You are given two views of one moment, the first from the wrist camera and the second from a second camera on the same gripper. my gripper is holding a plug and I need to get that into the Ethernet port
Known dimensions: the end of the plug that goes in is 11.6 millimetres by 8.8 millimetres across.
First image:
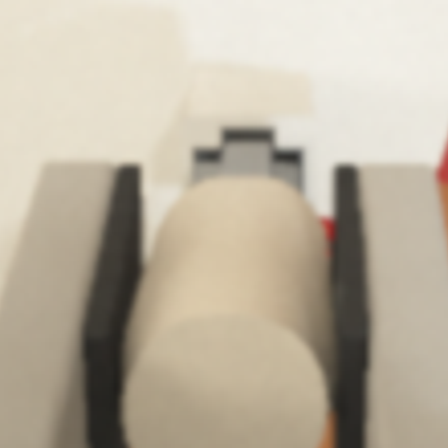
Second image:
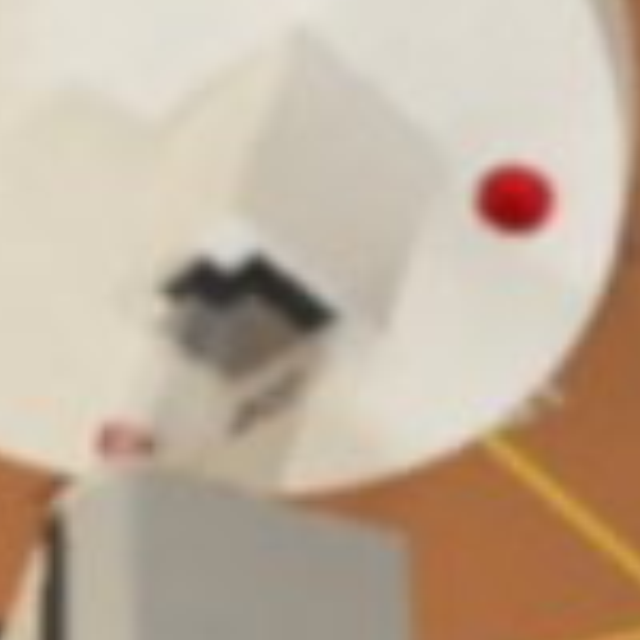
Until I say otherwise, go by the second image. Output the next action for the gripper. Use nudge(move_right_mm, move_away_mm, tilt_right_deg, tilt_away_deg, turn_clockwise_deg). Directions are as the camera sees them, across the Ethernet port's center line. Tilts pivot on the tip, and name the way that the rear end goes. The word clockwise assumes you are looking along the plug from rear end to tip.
nudge(-0.2, -0.1, 0, 0, 0)
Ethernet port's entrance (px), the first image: (248, 182)
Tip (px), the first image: (246, 194)
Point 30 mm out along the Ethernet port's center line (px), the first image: (233, 313)
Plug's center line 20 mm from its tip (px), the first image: (238, 276)
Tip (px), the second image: (237, 353)
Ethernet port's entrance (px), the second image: (245, 321)
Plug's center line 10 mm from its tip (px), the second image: (197, 467)
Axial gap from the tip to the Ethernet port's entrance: 3 mm
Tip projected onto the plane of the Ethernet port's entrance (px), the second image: (247, 323)
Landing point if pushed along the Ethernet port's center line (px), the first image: (247, 184)
